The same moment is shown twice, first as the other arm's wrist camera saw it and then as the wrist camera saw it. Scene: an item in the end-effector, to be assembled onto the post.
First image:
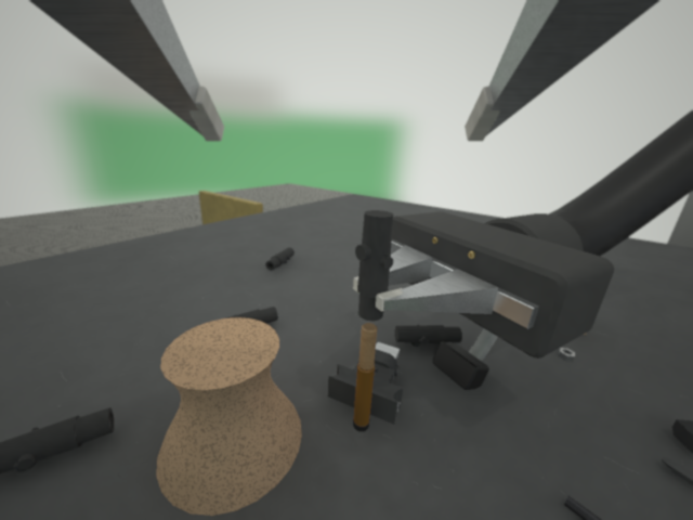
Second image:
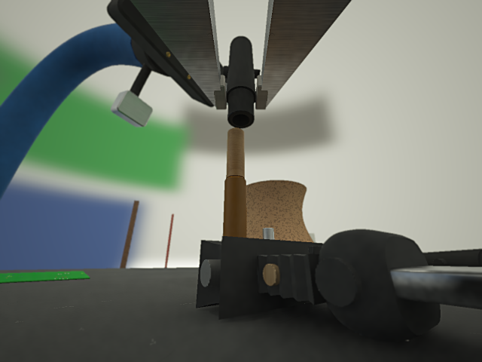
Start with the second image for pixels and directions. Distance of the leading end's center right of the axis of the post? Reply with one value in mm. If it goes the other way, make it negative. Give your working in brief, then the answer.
Leading end at (240, 120), post at (235, 132)
Gap along the axis ≈ 7.1 mm
Pushed straight on, it lands at (240, 129)
Its miss has a component of 5.0 px right
Scale that way ≈ 1.63 px/mm
Offset = 5.0 / 1.63 = 3.1 mm
Answer: 3.1

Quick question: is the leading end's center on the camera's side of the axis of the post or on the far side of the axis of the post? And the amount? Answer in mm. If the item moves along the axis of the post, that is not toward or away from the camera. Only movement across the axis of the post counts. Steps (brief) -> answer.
The second image: leading end at (240, 120), post at (235, 132)
The first image: leading end at (370, 314), post at (369, 326)
Let g be the gap along the axis, d the offset away from the second image's camera, and s the offset to the right in the second image
s ≈ 3.1 mm
In the second image it looks 7.1 mm out along the axis: 0.81 g - 0.59 d + 0.01 s = 7.1
In the first image it looks 0.0 mm across the axis (right is positive): -0.78 d - 0.62 s = 0.0
Solving: g = 6.9 mm, d = -2.5 mm
Answer: 2.5 mm to the camera's side
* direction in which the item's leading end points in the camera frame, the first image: [-0.04, 0.93, 0.36]
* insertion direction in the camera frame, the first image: [-0.05, 0.93, 0.35]
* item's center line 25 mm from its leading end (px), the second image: (241, 90)
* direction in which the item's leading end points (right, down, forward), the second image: [0.00, 0.92, -0.38]
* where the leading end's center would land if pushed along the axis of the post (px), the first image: (369, 323)

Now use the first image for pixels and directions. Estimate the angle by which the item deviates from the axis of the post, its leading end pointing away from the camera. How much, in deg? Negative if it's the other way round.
0
